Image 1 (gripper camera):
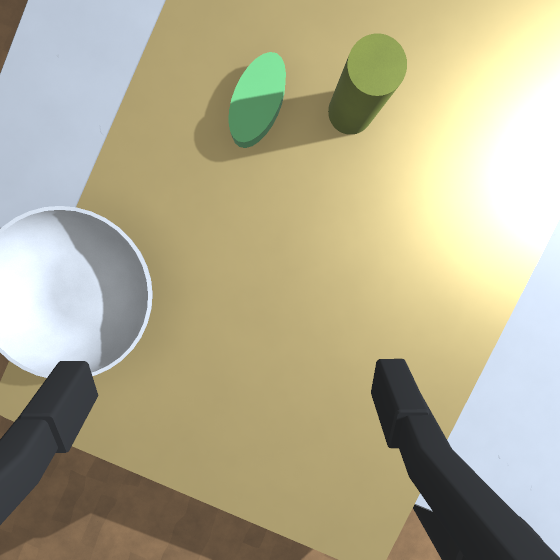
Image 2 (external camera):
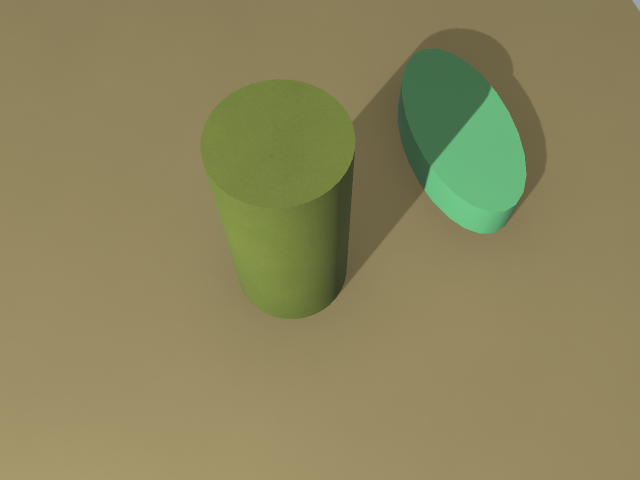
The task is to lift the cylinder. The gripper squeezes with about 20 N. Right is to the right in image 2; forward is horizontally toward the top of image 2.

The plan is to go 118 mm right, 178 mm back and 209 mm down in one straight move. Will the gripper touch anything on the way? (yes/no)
yes
